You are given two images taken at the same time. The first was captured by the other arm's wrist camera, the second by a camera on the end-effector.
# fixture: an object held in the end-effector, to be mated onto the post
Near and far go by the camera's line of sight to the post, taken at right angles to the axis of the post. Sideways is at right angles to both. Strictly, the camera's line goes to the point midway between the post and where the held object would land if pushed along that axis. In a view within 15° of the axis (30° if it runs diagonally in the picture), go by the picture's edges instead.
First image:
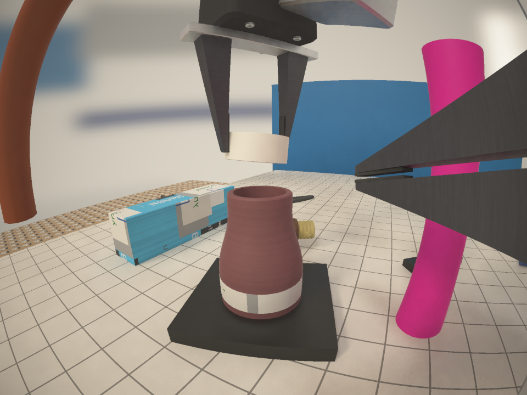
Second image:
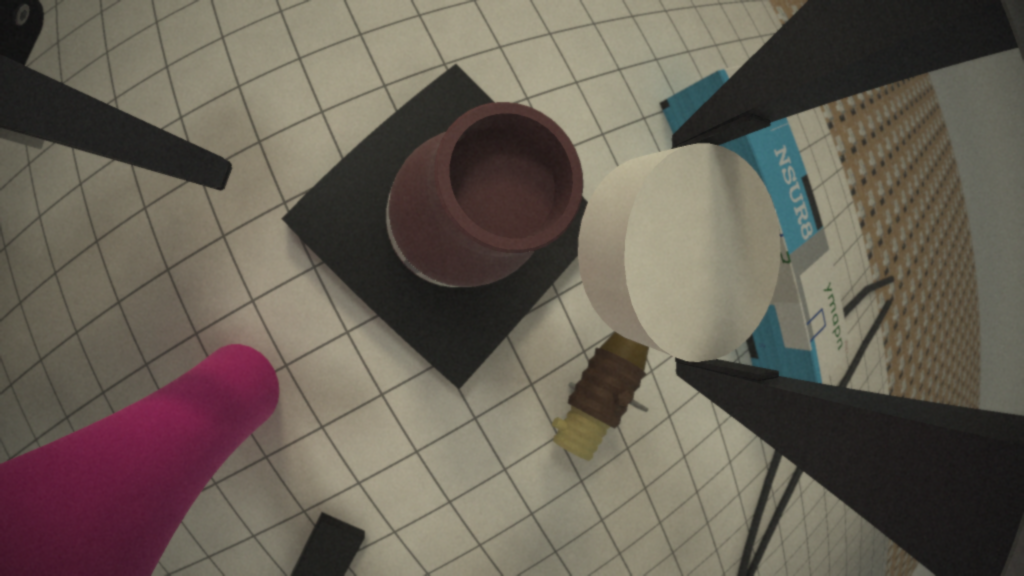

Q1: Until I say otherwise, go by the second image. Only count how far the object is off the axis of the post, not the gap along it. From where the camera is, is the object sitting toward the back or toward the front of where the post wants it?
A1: back
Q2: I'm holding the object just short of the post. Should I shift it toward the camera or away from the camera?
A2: I should shift it toward the camera.
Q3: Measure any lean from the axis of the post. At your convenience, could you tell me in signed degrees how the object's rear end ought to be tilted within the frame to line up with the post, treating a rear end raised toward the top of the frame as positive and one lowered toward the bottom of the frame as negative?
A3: +6°
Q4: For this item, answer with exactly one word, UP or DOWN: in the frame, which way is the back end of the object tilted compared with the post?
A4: DOWN
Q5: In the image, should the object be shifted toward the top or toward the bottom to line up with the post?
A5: Toward the top
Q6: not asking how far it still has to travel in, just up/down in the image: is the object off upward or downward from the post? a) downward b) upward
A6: a
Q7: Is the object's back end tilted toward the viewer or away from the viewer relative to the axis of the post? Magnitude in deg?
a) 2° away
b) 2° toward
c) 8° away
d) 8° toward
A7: b
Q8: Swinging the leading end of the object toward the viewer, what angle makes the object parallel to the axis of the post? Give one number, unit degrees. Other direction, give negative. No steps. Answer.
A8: 2
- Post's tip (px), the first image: [259, 191]
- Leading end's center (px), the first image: [255, 160]
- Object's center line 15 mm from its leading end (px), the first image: [257, 137]
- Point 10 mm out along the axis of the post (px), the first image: [259, 171]
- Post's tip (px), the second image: [513, 173]
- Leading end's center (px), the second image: [660, 249]
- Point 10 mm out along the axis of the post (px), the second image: [531, 161]
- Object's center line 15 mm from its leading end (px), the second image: [710, 253]
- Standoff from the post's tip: 12.6 mm
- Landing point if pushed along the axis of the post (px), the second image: [627, 253]
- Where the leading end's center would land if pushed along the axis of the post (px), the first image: [256, 180]
